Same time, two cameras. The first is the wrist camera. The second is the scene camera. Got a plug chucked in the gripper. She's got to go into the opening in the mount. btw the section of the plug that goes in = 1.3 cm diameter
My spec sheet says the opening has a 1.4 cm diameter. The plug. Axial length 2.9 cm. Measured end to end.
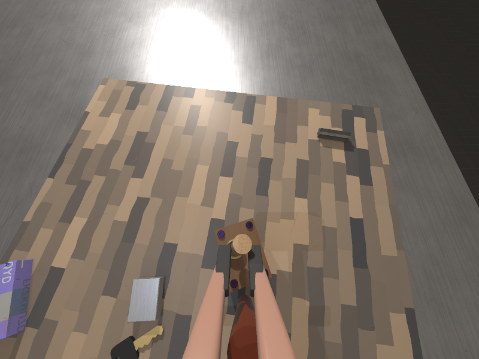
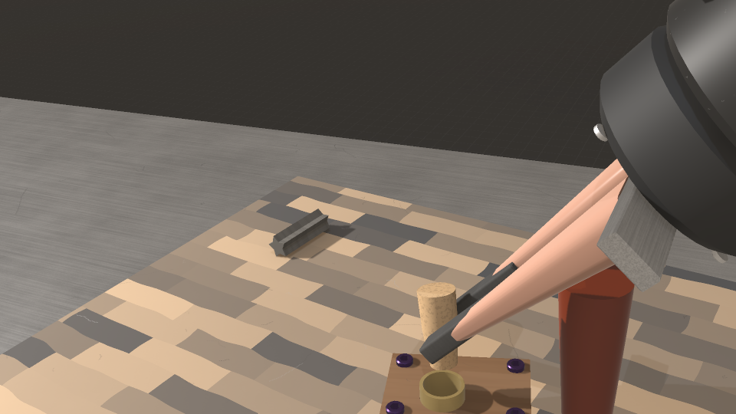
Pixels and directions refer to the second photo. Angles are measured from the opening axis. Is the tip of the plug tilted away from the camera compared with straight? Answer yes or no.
no
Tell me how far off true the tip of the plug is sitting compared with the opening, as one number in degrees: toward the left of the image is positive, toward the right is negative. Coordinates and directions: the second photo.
-3.7°
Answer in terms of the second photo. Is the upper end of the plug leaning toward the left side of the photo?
Yes
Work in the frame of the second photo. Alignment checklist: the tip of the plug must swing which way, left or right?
left
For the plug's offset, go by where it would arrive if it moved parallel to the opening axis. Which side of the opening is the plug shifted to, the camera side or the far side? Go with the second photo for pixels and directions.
The far side, 2.0 mm.
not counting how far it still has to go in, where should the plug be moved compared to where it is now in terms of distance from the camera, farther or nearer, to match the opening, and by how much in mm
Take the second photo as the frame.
nearer, 2.0 mm
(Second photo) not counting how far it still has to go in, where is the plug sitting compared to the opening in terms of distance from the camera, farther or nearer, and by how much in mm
farther, 2.0 mm
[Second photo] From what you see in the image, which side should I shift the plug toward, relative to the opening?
The left
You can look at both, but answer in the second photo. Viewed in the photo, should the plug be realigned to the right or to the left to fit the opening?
Left
